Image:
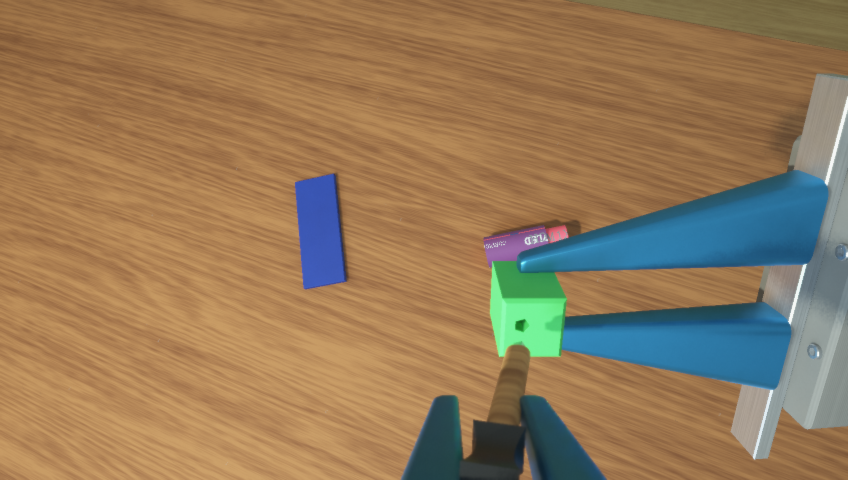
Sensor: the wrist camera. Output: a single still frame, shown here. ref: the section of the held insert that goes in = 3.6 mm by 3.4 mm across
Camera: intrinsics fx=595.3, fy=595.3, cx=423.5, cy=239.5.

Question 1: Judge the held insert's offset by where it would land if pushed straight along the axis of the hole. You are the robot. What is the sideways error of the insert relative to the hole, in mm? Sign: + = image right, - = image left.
-2.2 mm
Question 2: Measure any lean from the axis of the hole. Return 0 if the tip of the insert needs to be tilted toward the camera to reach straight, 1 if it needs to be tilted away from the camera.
0
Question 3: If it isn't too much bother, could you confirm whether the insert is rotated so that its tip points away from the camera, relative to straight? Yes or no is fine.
Yes
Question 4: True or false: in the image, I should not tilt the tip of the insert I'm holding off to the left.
False
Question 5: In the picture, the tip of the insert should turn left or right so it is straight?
left
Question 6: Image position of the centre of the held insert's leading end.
[519, 347]
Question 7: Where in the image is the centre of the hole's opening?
[522, 325]
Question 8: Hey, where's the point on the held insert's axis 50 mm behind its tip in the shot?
[497, 449]
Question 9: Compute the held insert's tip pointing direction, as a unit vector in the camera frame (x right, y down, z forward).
[0.23, -0.20, 0.95]
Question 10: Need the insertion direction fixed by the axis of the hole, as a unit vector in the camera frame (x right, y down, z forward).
[0.00, -0.37, 0.93]
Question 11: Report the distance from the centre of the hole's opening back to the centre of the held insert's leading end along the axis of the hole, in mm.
11.1 mm
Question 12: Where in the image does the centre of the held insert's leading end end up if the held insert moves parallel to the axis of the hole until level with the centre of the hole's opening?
[513, 325]
